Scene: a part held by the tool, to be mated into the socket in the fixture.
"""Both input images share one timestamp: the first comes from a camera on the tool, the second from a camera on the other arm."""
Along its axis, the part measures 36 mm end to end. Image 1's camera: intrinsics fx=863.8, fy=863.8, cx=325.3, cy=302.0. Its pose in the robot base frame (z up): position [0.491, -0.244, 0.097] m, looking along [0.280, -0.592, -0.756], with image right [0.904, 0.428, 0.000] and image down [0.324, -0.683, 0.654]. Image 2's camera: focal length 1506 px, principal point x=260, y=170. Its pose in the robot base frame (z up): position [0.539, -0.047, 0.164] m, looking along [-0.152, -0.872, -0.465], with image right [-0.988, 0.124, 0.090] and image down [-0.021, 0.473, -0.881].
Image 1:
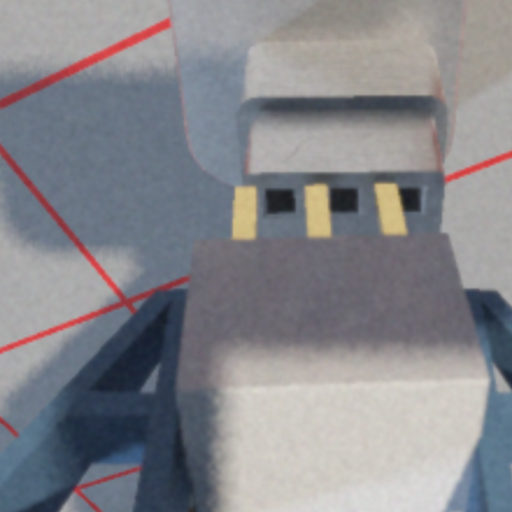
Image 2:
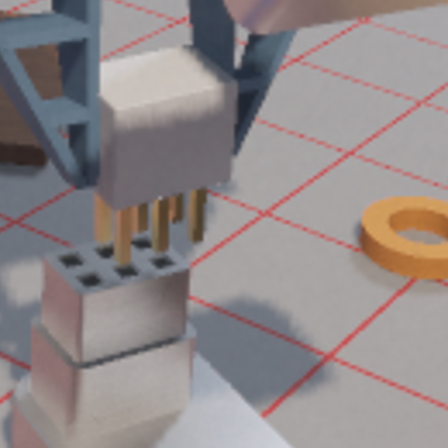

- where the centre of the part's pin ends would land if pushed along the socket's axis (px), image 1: x=316, y=189
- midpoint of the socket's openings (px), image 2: x=117, y=260
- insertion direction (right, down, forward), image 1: [0.00, -0.65, 0.76]

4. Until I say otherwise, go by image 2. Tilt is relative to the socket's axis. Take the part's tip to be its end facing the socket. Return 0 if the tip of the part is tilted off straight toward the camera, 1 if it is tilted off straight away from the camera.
1

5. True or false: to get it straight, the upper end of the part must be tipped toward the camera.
False
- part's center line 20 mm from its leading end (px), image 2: x=152, y=151

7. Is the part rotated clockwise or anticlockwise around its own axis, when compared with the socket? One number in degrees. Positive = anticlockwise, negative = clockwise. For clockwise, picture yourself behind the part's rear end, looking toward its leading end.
-1
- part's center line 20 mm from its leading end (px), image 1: x=324, y=334
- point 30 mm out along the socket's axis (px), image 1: x=348, y=400
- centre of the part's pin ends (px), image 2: x=149, y=239

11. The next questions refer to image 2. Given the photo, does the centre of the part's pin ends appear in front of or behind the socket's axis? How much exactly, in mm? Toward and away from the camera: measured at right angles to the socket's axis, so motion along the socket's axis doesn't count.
3.5 mm in front

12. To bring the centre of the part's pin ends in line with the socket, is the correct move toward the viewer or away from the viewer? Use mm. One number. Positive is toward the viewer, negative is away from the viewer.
-3.5

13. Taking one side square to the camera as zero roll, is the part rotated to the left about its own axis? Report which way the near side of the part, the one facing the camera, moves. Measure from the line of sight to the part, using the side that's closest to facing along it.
no
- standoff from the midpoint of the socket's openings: 7.4 mm
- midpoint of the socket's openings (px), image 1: x=343, y=228
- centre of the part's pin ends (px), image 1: x=316, y=223
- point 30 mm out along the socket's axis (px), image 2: x=124, y=125

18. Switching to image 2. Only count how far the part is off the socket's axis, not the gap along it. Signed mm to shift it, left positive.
6.0 mm
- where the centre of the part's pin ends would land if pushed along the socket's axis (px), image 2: x=147, y=271

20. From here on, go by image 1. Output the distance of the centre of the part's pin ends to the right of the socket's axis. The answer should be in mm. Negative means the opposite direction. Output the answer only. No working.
-3.4

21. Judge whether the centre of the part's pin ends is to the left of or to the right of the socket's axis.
left
